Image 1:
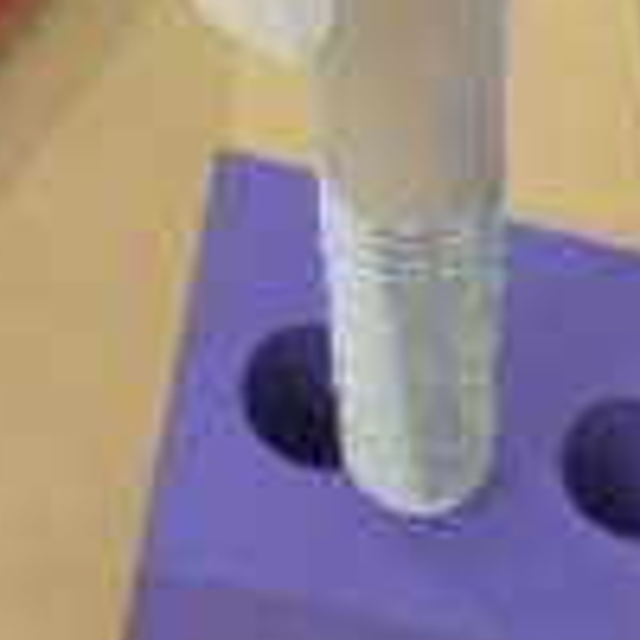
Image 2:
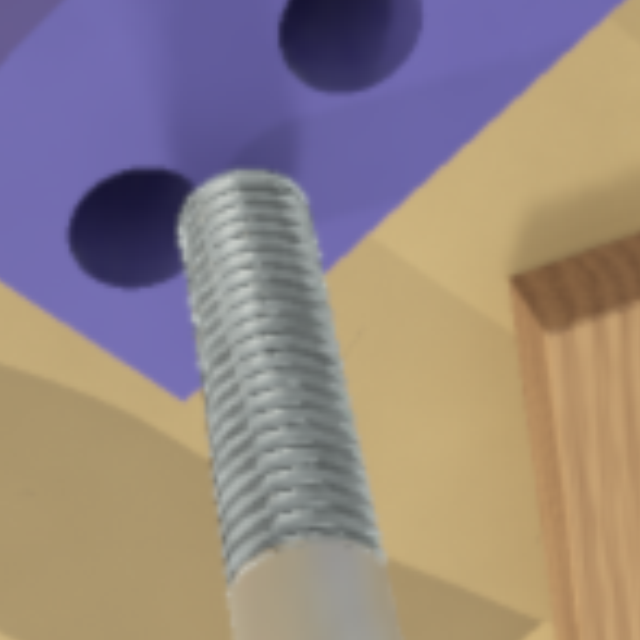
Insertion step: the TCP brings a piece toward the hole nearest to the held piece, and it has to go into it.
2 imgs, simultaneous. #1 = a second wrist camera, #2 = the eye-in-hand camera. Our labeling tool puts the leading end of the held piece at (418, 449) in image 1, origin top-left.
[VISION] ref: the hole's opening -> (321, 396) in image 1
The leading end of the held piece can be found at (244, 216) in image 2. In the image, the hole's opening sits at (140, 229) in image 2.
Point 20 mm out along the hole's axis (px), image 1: (362, 263)
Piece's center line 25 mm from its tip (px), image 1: (414, 277)
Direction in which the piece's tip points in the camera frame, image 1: [-0.03, 0.28, 0.96]
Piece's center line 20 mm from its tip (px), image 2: (273, 382)
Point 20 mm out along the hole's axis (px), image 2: (188, 363)
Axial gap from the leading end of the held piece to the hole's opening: 3.3 mm
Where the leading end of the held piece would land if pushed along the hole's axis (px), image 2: (235, 196)
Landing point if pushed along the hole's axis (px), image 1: (410, 468)
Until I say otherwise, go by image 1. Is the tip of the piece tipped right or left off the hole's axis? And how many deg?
11.1 deg right
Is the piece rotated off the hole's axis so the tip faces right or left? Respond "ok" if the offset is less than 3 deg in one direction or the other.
Right
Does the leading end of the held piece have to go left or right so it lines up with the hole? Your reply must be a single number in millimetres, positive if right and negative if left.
-8.6
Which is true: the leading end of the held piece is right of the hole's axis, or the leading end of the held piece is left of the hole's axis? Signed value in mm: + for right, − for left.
8.6
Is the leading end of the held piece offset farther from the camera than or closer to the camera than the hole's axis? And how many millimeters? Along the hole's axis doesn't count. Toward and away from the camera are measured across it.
3.2 mm closer
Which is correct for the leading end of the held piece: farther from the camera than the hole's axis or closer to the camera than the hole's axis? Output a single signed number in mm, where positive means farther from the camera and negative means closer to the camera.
-3.2
